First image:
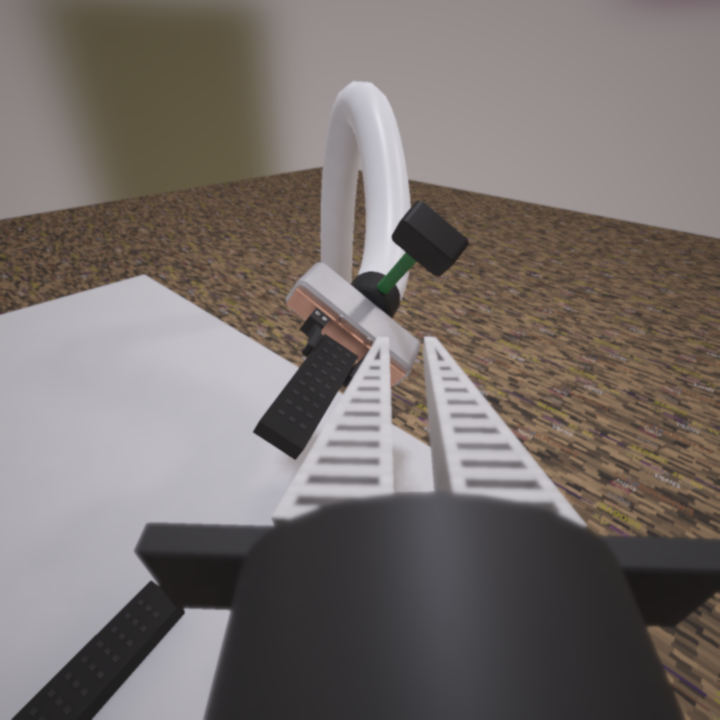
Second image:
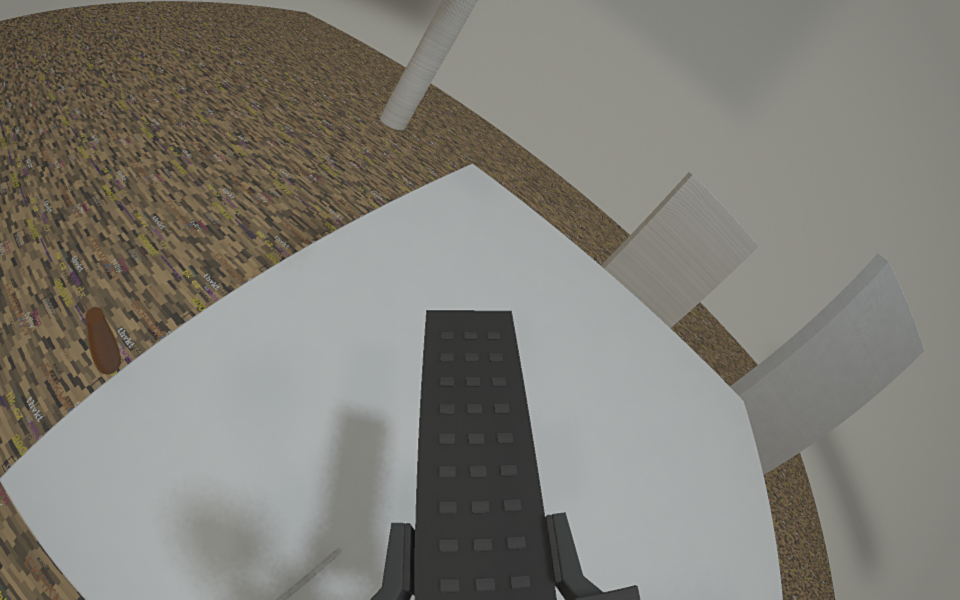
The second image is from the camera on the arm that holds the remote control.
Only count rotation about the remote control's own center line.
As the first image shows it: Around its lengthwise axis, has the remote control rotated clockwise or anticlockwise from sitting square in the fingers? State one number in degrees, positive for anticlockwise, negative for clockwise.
6

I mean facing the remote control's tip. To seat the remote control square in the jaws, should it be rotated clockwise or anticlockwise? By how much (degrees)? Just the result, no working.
6 deg clockwise
